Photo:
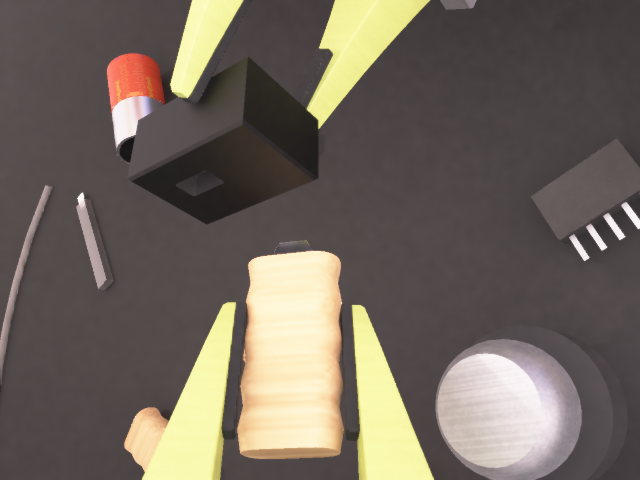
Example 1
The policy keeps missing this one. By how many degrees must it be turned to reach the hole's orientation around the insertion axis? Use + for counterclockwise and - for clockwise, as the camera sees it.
23°
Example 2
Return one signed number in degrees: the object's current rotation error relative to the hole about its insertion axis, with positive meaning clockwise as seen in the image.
23
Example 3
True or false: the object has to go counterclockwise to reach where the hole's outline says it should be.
True.
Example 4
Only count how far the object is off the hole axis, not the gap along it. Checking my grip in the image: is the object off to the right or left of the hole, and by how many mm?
Right, 22 mm
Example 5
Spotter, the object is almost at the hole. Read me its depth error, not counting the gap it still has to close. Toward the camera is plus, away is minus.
-16 mm
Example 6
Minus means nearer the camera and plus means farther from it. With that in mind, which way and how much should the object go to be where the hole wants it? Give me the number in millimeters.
-16 mm
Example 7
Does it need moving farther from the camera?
No.
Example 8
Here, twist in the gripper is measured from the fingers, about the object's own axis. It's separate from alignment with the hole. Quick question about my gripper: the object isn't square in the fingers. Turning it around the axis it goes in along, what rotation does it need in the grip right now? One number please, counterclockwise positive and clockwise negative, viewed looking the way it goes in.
-15°
